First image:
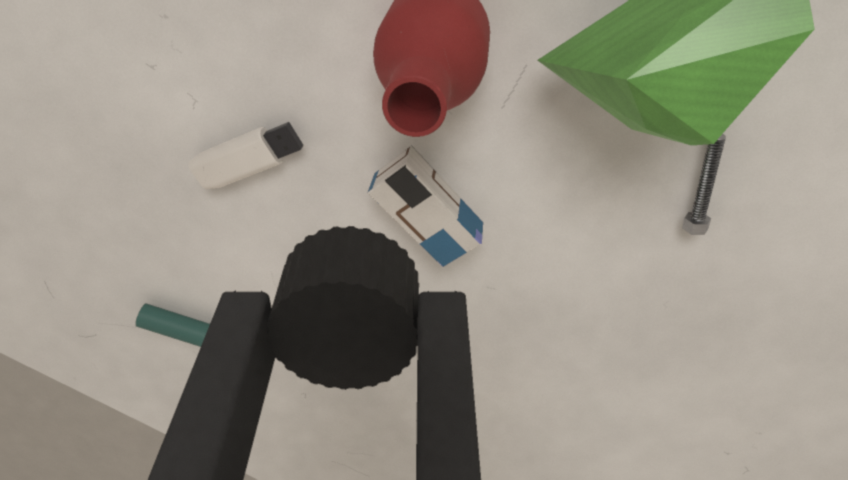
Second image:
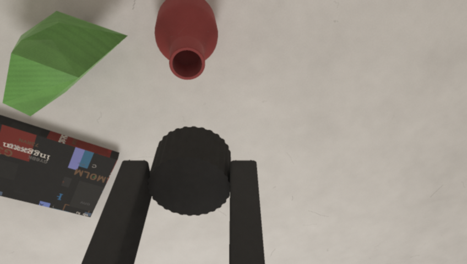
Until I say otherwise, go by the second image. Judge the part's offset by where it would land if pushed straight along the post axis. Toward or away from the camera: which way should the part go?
Away from the camera
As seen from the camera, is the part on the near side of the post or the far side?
near
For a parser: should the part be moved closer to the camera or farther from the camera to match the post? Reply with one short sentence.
It should be moved farther from the camera.
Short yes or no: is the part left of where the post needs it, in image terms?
No
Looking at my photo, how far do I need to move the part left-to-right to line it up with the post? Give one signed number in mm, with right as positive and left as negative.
-2 mm
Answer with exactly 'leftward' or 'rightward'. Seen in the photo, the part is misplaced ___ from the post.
rightward
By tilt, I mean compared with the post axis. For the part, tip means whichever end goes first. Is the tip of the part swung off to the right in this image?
Yes.
